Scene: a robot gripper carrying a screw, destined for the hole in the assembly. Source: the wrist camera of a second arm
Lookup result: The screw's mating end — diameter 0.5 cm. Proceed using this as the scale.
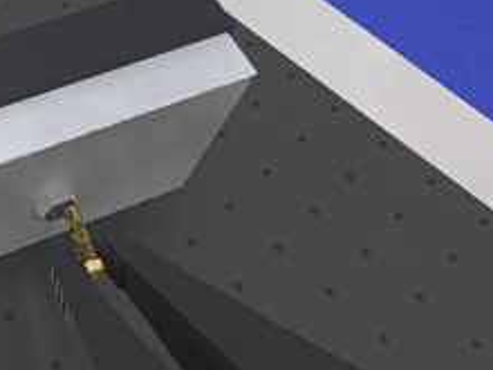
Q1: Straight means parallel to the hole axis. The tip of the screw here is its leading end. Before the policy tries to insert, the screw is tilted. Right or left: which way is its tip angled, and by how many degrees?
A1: Right, 7.4 degrees

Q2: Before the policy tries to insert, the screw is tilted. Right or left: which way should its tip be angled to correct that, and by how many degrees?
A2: Left, 7.4 degrees

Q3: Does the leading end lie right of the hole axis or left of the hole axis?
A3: right

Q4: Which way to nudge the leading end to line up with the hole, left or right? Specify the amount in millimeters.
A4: left, 3.3 mm
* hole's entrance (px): (59, 211)
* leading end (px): (71, 210)
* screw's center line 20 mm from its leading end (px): (91, 267)
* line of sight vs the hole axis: 68.0 degrees
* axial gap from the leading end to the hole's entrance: 1.1 mm
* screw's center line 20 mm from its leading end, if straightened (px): (99, 264)
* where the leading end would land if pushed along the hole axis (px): (69, 207)
